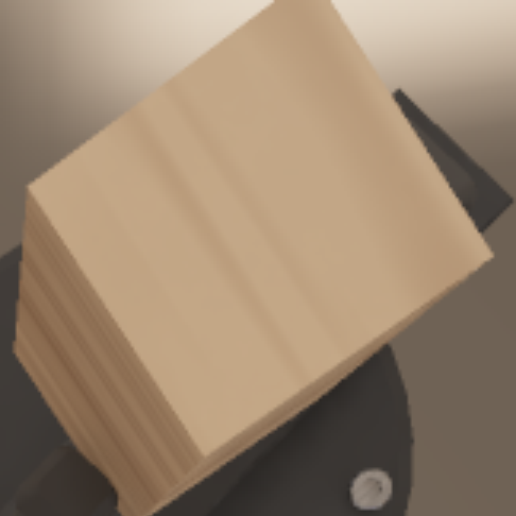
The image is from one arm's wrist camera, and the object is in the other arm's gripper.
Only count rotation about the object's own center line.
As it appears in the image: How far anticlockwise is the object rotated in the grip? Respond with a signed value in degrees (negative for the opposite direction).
-12
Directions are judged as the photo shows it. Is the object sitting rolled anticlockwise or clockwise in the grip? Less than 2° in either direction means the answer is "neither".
clockwise
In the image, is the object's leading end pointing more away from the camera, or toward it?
toward
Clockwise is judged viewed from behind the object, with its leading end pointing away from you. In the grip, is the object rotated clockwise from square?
no
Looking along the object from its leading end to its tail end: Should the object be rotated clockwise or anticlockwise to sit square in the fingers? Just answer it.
anticlockwise
